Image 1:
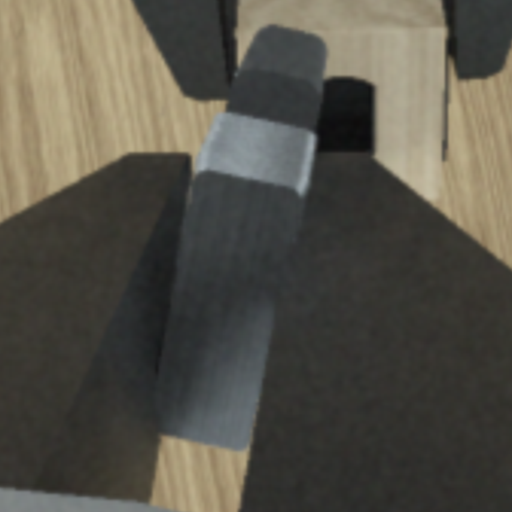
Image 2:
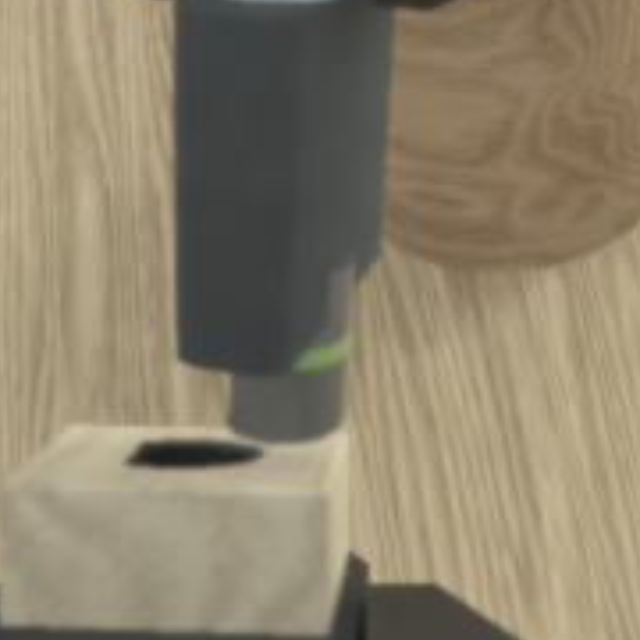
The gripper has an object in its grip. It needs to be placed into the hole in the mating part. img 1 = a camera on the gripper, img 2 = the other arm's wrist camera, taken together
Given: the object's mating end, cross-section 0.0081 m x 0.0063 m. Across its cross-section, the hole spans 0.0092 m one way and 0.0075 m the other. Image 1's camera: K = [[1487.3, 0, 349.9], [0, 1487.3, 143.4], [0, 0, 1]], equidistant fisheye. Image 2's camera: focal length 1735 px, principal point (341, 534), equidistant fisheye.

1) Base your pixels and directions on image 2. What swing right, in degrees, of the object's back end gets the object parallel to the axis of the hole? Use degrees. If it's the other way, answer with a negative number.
-1
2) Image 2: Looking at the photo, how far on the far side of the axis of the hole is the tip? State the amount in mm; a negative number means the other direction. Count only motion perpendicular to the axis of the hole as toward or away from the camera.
-2.7
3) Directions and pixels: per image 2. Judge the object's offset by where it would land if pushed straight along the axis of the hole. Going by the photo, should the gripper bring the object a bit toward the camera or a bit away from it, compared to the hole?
A bit away from the camera, 2.7 mm.
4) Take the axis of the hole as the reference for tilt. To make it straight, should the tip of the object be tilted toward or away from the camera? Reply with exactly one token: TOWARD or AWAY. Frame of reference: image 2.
TOWARD
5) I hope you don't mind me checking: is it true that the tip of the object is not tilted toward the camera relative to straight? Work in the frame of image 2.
Yes
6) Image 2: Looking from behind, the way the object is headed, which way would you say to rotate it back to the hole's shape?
Counterclockwise.
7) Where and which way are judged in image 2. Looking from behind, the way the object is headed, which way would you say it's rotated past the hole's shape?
Clockwise.
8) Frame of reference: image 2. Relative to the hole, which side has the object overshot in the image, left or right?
Right
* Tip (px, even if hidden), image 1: (276, 121)
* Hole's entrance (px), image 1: (342, 121)
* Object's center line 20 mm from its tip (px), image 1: (259, 181)
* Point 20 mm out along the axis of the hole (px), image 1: (349, 242)
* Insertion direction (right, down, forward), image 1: [-0.03, -0.53, 0.84]
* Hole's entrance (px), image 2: (184, 453)
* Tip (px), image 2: (281, 415)
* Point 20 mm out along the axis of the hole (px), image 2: (183, 135)
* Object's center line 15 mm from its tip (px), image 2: (288, 185)
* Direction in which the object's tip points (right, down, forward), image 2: [-0.04, 0.86, 0.51]
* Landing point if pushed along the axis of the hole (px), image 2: (281, 461)
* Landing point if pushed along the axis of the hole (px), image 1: (276, 105)
